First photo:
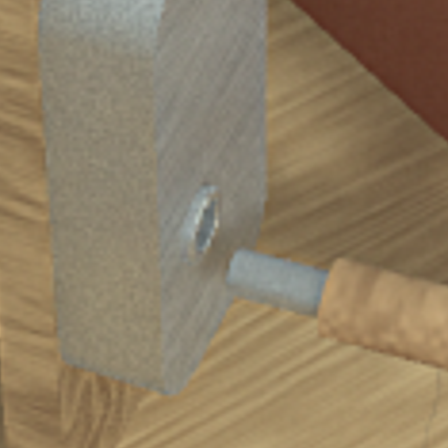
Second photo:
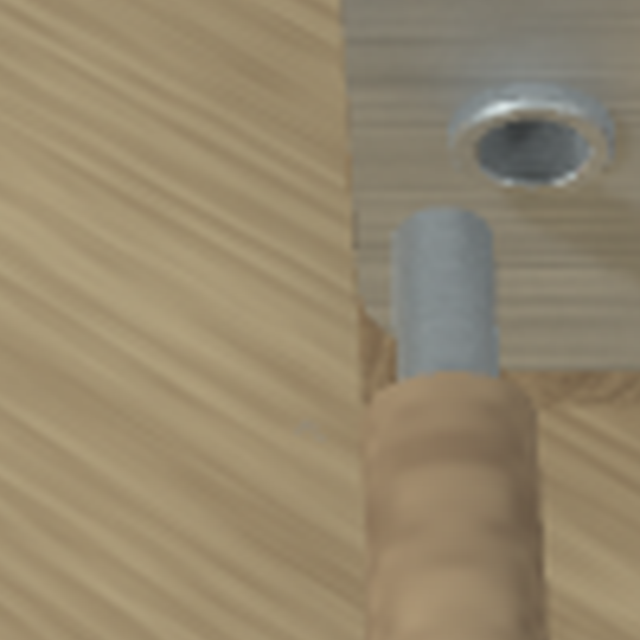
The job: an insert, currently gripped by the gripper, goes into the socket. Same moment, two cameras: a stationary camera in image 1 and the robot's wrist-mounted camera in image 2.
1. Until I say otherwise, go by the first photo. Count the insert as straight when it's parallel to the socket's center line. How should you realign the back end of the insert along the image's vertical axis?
Tilt it down
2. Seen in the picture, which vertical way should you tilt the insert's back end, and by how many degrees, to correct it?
Down, 2°
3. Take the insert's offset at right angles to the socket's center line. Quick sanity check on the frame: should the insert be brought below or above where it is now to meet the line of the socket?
Above
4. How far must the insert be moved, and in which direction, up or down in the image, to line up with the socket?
4.9 mm up
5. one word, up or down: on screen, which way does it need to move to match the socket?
up
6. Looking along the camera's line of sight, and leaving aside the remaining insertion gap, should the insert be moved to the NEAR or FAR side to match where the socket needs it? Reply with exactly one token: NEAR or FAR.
FAR
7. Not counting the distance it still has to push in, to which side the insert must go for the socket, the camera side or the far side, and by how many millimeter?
To the far side, 3.6 mm.
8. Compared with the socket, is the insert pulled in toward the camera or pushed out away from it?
Pulled in
